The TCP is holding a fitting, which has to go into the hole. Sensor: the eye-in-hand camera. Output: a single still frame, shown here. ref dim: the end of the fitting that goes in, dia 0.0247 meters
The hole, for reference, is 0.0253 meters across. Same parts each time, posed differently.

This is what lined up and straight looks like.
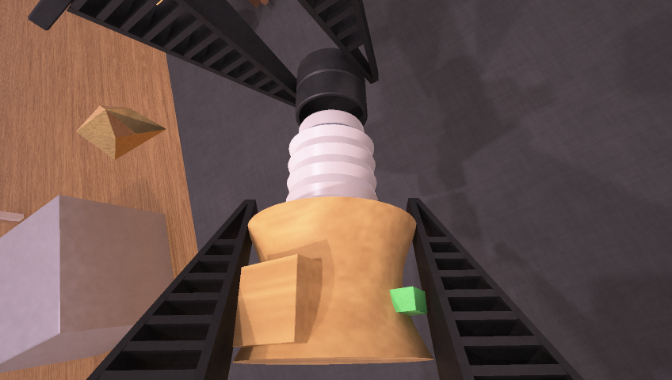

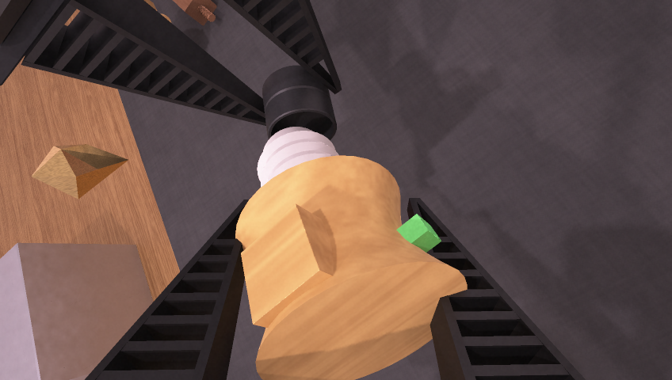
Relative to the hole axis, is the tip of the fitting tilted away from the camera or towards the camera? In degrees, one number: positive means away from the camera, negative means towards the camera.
19
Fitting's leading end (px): (292, 152)
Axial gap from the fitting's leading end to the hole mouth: 6 mm

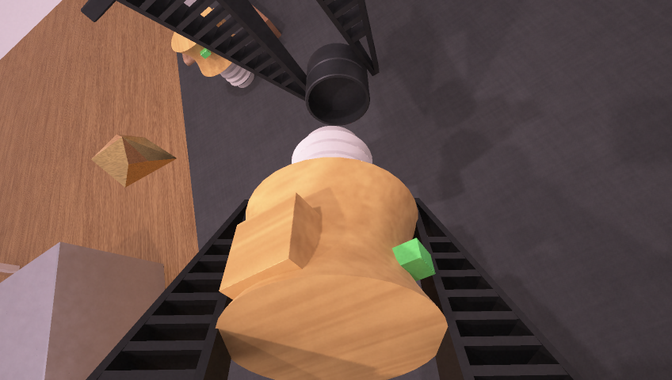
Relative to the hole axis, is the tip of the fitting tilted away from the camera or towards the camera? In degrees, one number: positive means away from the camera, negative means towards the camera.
12
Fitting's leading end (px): (332, 150)
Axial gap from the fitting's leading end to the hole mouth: 23 mm

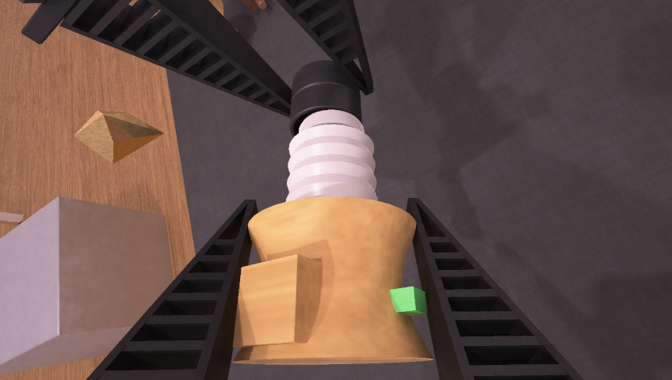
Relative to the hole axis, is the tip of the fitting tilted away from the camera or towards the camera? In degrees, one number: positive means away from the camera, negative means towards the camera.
0
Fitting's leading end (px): (331, 130)
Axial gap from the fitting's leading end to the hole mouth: 1 mm

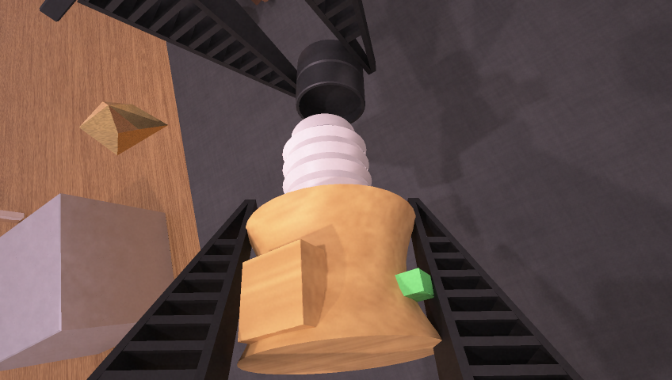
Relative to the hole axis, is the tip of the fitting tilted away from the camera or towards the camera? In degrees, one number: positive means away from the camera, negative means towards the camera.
6
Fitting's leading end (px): (323, 135)
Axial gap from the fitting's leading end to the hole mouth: 13 mm
